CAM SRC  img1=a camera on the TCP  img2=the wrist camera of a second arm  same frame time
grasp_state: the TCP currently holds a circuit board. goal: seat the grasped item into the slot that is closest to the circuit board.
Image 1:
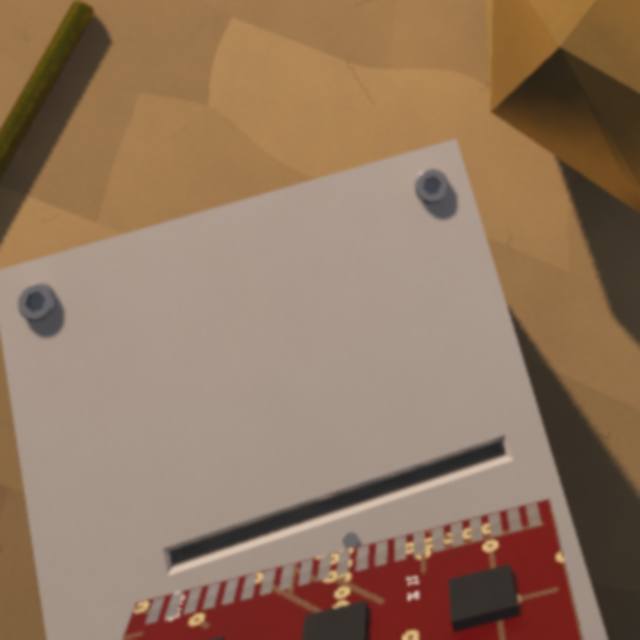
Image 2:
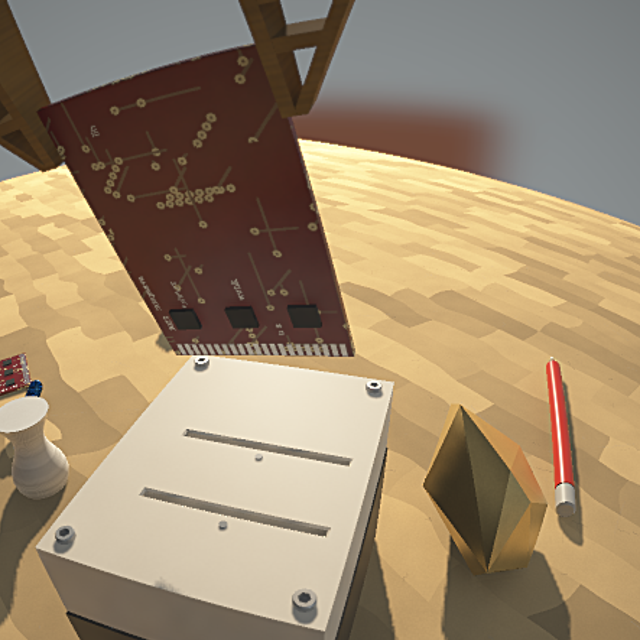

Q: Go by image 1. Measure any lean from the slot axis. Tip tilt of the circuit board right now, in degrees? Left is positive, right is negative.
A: -3°
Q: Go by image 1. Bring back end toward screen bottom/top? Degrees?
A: Toward screen top, 21°
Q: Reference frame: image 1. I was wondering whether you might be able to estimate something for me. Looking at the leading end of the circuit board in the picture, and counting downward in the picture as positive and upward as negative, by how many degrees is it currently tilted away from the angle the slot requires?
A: -21°
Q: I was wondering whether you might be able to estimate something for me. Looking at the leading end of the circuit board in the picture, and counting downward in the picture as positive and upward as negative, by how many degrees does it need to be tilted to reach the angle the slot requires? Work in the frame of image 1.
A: +21°
